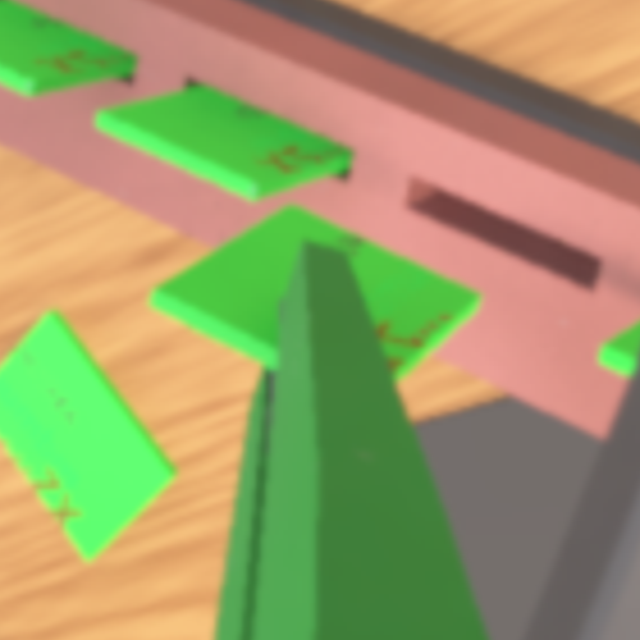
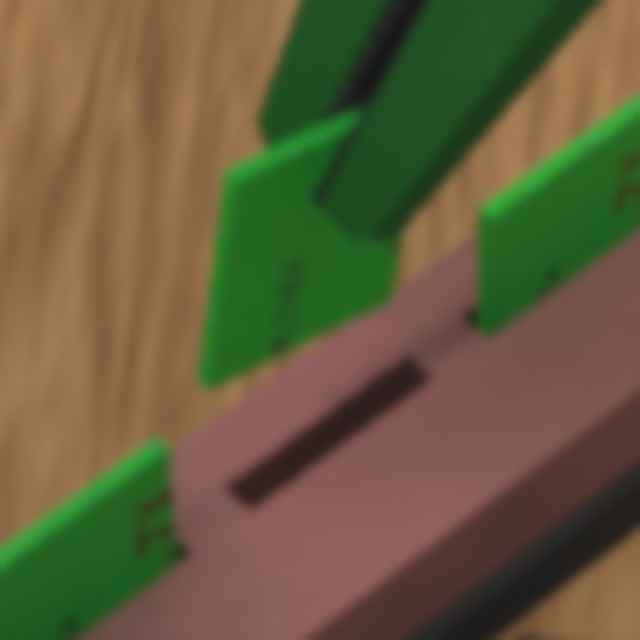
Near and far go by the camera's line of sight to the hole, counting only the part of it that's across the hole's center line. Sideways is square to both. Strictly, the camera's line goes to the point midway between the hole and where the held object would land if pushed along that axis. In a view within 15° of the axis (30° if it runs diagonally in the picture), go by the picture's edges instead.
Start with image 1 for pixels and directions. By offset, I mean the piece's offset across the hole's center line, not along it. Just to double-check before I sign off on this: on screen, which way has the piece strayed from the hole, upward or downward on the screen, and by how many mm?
Upward, 3.1 mm

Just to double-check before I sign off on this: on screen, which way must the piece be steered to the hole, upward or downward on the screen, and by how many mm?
Downward, 3.1 mm

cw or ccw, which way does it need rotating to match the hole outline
ccw

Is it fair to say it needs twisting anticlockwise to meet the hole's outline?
Yes

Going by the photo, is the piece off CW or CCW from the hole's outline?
It's off 4.6° CW.

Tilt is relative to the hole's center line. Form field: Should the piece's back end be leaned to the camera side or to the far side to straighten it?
The back end should be leaned 5.6° to the far side.

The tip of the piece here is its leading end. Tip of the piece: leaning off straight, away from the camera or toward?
Away

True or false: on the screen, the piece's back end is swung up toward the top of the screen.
False

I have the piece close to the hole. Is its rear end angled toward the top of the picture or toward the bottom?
Bottom

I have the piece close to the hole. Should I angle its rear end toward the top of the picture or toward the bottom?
Top

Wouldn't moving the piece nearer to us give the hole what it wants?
Yes

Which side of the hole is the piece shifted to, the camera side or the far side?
The far side, 3.0 mm.

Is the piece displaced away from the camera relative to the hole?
Yes
